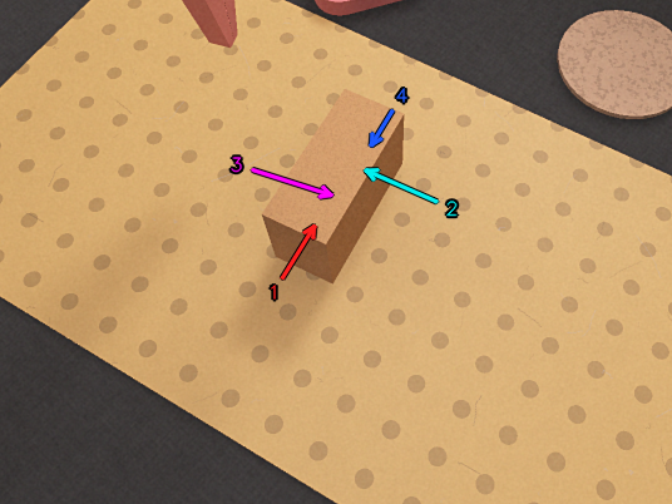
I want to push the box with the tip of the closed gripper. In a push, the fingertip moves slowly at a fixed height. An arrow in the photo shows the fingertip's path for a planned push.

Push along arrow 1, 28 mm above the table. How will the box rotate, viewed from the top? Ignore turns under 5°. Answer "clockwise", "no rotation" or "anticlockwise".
no rotation
